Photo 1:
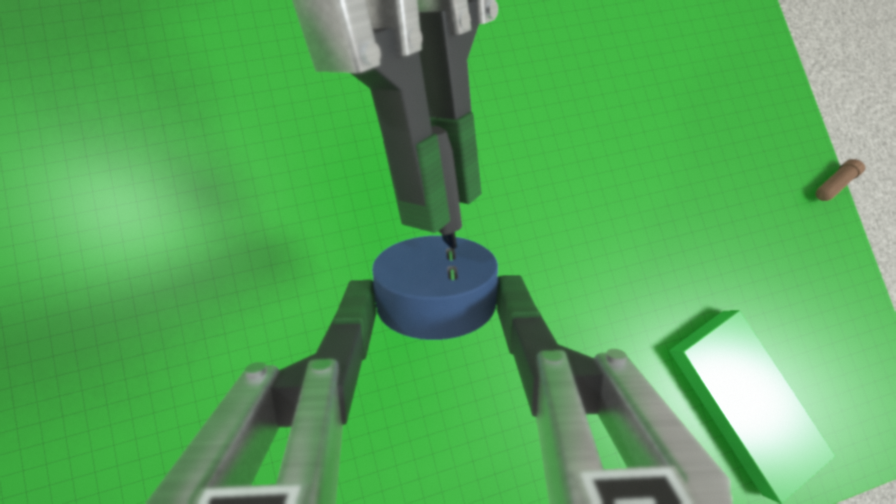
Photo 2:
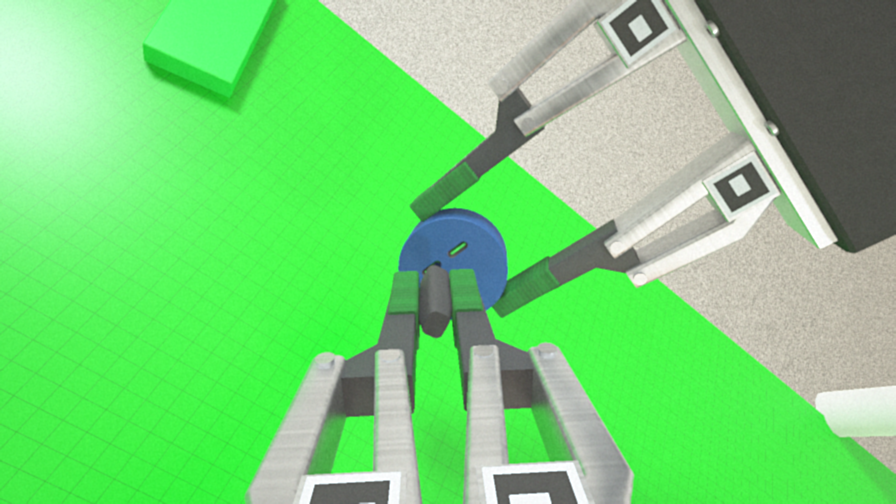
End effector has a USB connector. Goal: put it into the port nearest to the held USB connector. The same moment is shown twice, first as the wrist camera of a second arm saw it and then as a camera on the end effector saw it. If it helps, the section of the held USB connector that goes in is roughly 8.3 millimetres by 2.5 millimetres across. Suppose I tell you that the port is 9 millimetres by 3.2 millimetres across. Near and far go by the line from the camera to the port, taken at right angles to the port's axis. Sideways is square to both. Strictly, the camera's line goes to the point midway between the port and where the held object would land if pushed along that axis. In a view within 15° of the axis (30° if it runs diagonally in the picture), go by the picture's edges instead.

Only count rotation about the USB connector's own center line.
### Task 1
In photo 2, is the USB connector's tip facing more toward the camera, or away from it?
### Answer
Away

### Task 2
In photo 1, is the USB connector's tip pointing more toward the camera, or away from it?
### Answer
Away

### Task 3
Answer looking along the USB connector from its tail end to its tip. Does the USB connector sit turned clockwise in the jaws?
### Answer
Yes
